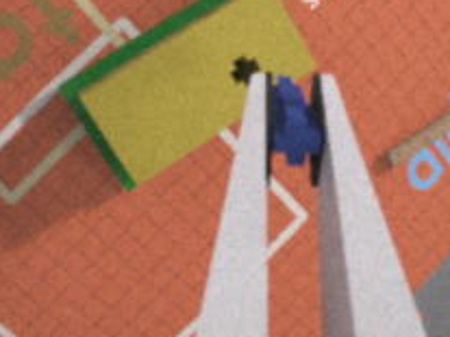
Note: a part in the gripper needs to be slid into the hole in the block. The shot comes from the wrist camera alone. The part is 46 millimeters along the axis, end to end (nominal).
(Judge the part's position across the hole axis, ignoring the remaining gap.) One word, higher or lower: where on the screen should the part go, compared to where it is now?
higher

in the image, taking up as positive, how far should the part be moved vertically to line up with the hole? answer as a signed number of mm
+3.6 mm

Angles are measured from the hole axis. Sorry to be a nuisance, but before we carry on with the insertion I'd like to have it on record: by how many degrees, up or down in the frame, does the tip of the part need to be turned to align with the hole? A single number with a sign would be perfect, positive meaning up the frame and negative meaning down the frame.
-10°

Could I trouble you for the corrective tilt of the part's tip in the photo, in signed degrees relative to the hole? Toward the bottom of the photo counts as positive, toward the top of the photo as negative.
+10°

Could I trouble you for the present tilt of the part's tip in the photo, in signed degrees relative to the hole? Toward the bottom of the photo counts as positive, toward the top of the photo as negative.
-10°

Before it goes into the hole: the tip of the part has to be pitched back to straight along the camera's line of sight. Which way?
Toward the lens

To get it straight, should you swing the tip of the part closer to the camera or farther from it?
closer

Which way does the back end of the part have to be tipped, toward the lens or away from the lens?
Away from the lens

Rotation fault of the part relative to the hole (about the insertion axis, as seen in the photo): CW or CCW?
CW

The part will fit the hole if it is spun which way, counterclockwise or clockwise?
counterclockwise

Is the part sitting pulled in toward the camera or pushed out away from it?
Pushed out away from the camera, 2.0 mm.

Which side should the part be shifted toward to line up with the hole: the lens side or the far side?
the lens side
